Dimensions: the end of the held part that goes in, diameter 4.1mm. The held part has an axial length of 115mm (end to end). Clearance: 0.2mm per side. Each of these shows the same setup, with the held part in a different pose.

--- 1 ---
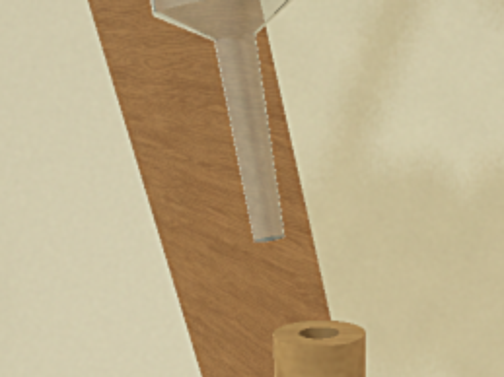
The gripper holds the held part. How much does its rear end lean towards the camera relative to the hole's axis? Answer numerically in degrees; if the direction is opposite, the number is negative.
-3
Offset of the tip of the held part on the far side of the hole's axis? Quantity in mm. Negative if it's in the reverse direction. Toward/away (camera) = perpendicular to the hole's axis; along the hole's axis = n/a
0
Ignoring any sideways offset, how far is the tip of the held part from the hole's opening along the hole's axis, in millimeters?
10 mm

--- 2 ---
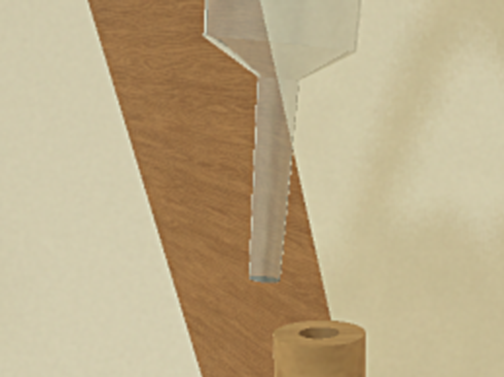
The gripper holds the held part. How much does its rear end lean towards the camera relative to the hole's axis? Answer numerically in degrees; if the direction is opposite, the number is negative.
-1
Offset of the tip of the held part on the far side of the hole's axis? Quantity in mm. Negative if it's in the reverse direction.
-2
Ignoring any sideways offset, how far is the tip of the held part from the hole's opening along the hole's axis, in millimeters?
6 mm

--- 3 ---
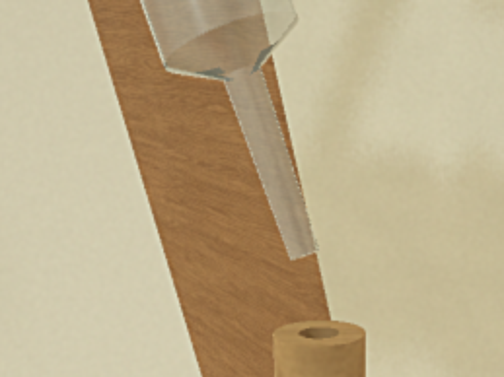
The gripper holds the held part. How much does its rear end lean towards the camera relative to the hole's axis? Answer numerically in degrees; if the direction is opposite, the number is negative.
-14
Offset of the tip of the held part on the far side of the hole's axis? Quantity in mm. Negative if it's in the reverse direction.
1
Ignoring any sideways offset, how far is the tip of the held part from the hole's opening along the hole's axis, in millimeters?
8 mm

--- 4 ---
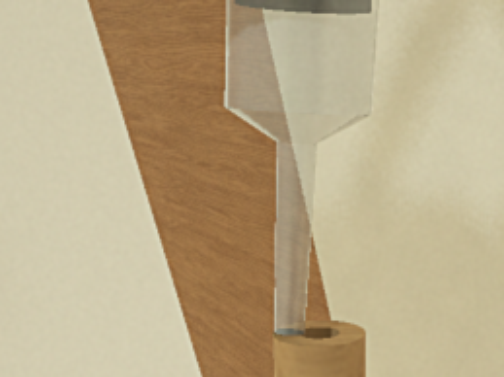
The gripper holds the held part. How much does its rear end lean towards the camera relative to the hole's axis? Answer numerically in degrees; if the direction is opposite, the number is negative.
-2
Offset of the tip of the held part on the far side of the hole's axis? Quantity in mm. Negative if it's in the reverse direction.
0
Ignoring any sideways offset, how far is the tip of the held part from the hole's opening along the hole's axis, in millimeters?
0 mm

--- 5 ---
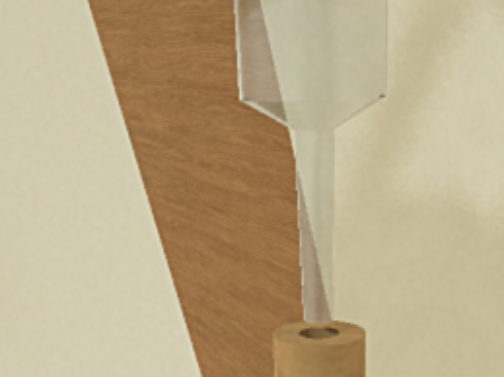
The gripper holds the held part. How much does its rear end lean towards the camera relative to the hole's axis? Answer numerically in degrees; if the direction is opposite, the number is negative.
0
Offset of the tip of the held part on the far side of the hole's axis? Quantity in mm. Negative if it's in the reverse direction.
0
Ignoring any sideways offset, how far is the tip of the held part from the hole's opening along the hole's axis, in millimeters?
1 mm

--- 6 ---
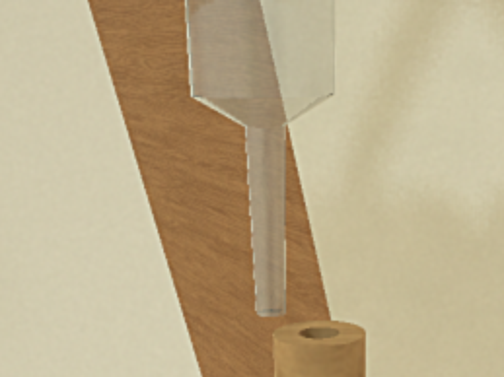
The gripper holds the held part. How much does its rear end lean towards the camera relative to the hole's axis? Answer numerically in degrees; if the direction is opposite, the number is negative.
0
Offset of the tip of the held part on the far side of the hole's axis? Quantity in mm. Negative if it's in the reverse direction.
2
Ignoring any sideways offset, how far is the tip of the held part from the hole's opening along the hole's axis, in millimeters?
2 mm

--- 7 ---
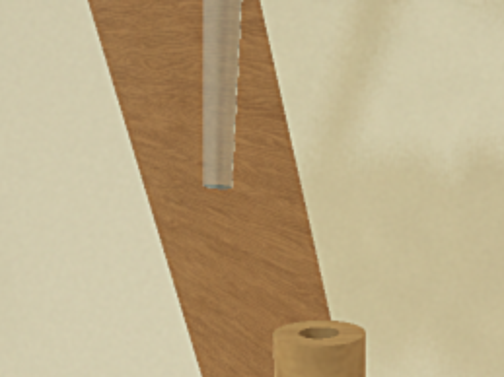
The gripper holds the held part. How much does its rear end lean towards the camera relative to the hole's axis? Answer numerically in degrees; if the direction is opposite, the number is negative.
1
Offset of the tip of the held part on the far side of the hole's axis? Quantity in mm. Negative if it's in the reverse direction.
12
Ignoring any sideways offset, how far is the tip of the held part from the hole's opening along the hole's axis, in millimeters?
14 mm

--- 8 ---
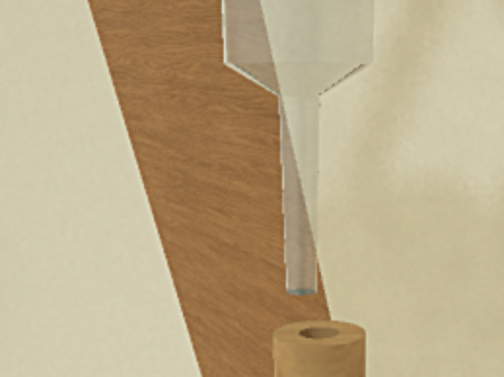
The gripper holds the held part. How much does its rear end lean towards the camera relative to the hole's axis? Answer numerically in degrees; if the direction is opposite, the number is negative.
-2
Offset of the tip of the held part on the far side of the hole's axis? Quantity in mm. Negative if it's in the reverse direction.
0
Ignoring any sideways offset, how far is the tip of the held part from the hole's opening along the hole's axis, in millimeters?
5 mm
